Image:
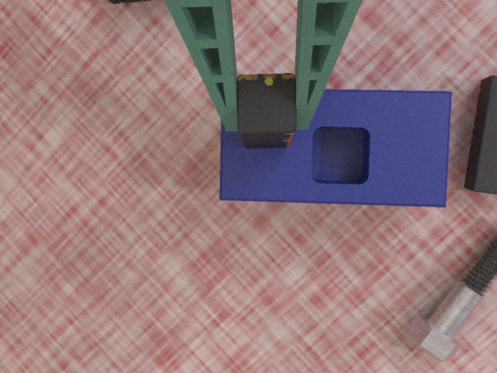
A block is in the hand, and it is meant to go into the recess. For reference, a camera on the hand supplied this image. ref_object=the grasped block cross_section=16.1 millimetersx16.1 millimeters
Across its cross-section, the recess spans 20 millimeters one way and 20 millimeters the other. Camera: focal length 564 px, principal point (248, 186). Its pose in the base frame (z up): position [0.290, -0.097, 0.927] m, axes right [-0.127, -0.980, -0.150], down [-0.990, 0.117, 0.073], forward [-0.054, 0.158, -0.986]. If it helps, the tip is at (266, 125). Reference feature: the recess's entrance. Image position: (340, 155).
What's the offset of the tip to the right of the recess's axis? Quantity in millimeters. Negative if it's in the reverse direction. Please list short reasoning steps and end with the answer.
Tip at (266, 125), recess at (340, 155)
Gap along the axis ≈ 2.2 mm
Pushed straight in, it lands at (267, 125)
Its miss has a component of 73.8 px left
Scale that way ≈ 2.85 px/mm
Offset = 73.8 / 2.85 = 25.9 mm
Answer: -25.9
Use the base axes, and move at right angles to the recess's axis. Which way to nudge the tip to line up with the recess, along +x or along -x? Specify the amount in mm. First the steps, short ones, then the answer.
Move right ≈ 25.9 mm, along [-0.13, -0.99, -0.08]
Move toward the bottom of the picture ≈ 10.5 mm, along [-0.99, 0.13, 0.00]
x: 25.9 × -0.13 + 10.5 × -0.99 = -13.8 mm
Answer: 13.8 mm -x
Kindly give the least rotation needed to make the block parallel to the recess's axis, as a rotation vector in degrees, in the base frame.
[-3, -6, 0]
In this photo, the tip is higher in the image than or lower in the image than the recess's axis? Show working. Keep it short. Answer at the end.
Tip at (266, 125), recess at (340, 155)
Gap along the axis ≈ 2.2 mm
Pushed straight in, it lands at (267, 125)
Its miss has a component of 29.9 px toward the top of the picture
Scale that way ≈ 2.85 px/mm
Offset = 29.9 / 2.85 = 10.5 mm
Answer: Higher
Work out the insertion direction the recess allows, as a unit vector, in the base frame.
[0.01, 0.08, -1.00]
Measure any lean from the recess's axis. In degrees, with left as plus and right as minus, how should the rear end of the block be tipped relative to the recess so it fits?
+2°
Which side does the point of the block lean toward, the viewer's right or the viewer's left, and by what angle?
The viewer's left, 2°
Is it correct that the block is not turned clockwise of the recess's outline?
Yes
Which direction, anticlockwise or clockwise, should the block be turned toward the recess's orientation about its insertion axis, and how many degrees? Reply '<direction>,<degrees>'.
clockwise,3
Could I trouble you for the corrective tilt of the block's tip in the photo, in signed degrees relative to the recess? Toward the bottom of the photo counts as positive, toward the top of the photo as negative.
-6°
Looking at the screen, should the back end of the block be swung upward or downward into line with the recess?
downward
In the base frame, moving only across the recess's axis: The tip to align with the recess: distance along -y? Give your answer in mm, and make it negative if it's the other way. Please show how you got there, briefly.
Move right ≈ 25.9 mm, along [-0.13, -0.99, -0.08]
Move toward the bottom of the picture ≈ 10.5 mm, along [-0.99, 0.13, 0.00]
y: 25.9 × -0.99 + 10.5 × 0.13 = -24.3 mm
Answer: 24.3
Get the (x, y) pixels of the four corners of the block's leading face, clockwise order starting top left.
(244, 104), (288, 103), (289, 146), (245, 147)
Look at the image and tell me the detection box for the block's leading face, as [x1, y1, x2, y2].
[244, 103, 289, 147]
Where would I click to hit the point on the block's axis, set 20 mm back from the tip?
(266, 116)
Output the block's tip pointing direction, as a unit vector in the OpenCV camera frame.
[0.03, 0.03, 1.00]
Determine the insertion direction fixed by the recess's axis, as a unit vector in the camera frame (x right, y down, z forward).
[0.07, -0.08, 0.99]
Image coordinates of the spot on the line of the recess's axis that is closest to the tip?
(341, 155)
